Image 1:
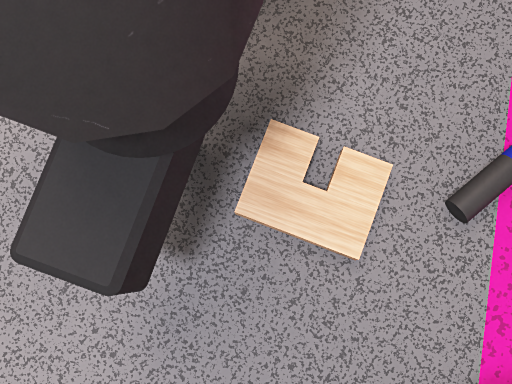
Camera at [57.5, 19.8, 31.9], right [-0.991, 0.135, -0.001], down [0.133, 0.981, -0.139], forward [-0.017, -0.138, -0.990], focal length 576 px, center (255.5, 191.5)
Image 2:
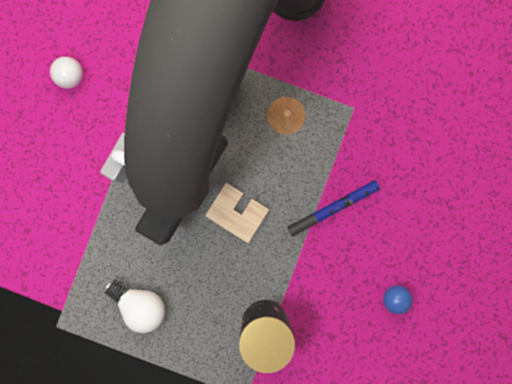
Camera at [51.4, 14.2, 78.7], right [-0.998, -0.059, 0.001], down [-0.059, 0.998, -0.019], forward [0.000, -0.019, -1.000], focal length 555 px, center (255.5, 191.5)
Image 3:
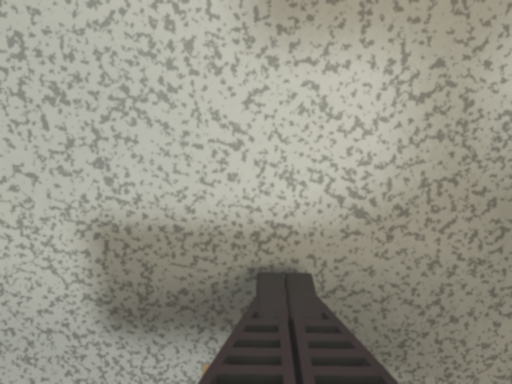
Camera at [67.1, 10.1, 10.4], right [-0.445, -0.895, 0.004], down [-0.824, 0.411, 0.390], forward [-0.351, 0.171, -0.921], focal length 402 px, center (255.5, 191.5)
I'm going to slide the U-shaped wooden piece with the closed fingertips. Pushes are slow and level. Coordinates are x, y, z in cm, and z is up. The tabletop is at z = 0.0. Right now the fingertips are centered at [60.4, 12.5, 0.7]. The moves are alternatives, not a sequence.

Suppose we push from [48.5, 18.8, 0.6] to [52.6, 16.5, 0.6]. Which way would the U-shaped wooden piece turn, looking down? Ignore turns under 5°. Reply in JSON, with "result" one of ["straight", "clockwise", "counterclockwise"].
{"result": "straight"}

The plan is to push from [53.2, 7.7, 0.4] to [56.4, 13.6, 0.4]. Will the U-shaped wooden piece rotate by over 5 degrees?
Yes.
